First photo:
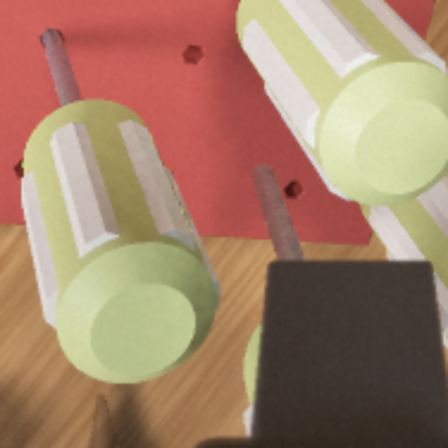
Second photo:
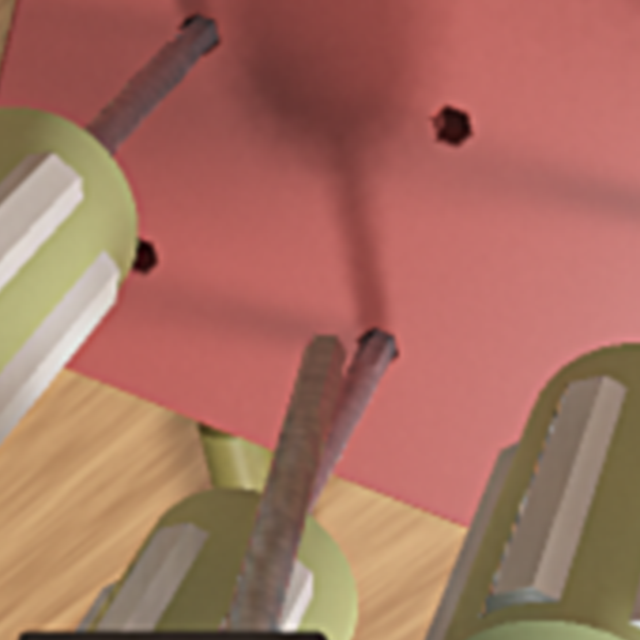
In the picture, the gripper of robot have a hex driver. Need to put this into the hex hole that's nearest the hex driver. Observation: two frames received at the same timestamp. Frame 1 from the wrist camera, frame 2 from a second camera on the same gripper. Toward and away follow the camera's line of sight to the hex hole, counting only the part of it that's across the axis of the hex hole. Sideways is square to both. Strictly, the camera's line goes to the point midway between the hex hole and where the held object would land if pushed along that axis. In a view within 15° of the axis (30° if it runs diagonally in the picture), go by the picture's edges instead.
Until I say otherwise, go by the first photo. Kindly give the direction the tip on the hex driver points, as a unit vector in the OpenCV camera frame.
[-0.20, -0.27, 0.94]
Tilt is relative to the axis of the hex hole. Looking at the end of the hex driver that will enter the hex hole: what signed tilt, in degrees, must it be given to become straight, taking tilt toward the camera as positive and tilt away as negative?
6°
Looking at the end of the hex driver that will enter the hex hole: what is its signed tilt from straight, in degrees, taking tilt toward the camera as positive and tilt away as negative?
-6°
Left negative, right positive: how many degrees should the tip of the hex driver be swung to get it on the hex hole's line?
-5°
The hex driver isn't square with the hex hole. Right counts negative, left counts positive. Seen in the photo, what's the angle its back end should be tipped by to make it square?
-5°
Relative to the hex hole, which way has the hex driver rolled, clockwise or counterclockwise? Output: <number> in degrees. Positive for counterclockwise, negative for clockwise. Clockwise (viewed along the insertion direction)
+15
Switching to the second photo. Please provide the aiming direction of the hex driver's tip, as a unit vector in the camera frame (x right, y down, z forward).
[0.20, -0.39, 0.90]
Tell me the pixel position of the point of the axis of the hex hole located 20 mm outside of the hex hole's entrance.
[399, 212]
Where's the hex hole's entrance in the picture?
[450, 126]
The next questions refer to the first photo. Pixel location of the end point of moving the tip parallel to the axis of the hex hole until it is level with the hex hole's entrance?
[193, 50]
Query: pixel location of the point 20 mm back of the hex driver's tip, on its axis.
[285, 241]
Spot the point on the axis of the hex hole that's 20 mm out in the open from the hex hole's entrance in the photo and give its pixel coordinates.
[222, 105]
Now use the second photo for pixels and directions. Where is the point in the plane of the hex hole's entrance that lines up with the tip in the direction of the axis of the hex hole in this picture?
[451, 135]
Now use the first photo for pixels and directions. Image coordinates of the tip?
[261, 172]
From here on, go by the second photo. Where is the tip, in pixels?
[326, 350]
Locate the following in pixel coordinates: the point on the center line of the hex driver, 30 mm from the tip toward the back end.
[259, 597]
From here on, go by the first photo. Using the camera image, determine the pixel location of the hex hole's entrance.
[194, 55]
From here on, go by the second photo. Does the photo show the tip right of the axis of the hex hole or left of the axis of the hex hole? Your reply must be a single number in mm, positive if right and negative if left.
+0.5
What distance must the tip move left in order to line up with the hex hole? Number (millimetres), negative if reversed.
+0.5
